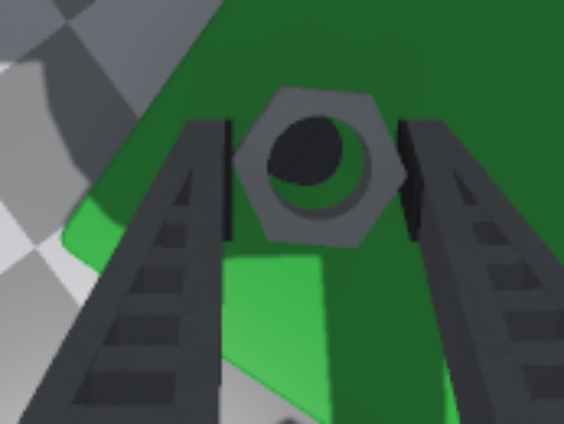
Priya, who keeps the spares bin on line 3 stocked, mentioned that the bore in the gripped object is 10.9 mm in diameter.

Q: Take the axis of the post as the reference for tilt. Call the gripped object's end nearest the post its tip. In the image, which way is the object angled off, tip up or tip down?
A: Tip up

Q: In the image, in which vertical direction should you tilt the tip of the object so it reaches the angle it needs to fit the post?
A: Down

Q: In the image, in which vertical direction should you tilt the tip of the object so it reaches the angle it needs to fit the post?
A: Down

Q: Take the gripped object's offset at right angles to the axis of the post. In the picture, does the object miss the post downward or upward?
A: It misses downward in the picture.

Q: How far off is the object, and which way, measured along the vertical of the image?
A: 1.3 mm toward the bottom

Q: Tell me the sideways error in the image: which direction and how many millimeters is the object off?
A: Left, 1.4 mm
